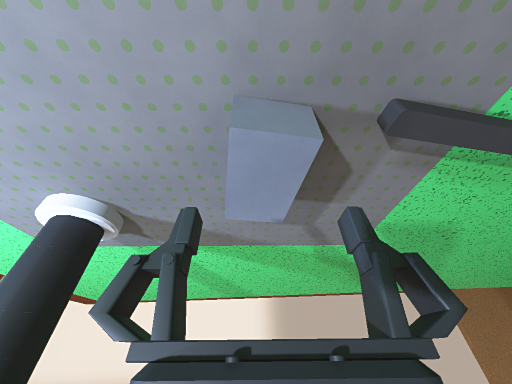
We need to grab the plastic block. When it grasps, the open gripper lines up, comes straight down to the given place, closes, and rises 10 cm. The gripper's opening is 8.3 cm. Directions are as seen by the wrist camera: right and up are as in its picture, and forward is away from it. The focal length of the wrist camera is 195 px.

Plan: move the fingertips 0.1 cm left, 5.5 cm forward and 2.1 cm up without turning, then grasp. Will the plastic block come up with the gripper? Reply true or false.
true

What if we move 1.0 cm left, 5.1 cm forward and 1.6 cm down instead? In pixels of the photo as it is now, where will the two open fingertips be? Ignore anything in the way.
[205, 227] and [302, 226]

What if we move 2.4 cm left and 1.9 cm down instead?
[159, 246] and [300, 245]
